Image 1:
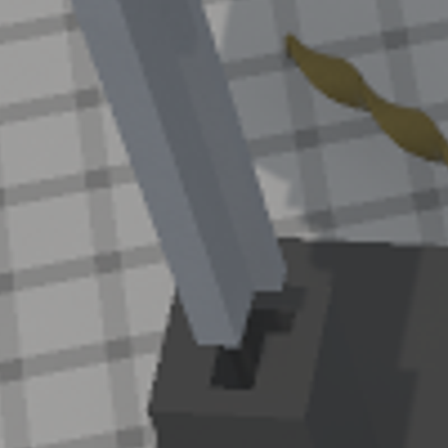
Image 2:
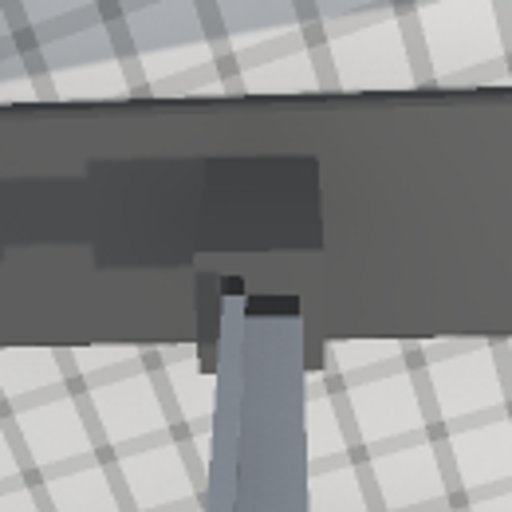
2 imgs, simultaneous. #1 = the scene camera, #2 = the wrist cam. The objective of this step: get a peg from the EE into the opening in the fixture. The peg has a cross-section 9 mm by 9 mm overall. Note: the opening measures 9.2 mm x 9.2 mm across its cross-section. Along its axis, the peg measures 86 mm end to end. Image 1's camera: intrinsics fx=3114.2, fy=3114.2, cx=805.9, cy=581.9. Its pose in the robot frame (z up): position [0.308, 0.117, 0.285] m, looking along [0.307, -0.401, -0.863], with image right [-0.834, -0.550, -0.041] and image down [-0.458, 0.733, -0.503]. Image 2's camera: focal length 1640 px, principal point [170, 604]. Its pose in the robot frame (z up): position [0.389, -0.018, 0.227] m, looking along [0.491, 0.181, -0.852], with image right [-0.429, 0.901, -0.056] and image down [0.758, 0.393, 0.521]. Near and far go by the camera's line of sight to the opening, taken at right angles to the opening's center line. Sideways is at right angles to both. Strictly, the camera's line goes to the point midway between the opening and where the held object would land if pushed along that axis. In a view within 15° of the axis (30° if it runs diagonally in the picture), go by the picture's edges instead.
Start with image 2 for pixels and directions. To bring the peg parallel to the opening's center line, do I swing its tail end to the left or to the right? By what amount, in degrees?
0°
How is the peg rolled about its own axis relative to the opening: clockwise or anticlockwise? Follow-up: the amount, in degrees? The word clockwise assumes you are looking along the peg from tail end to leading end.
clockwise, 2°
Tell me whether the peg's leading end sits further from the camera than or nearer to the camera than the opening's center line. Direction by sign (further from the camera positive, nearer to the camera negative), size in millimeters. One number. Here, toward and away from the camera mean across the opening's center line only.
-0.6
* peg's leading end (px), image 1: [228, 305]
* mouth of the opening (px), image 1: [239, 348]
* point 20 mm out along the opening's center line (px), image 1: [195, 220]
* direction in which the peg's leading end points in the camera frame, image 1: [0.04, 0.50, 0.86]
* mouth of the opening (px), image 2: [259, 313]
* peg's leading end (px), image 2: [262, 332]
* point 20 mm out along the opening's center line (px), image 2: [258, 382]
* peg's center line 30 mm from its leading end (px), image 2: [259, 449]
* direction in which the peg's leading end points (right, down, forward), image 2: [0.06, -0.52, 0.85]
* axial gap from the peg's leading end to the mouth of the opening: 7.5 mm
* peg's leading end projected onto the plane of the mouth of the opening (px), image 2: [262, 308]
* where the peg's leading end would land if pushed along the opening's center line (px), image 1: [245, 351]
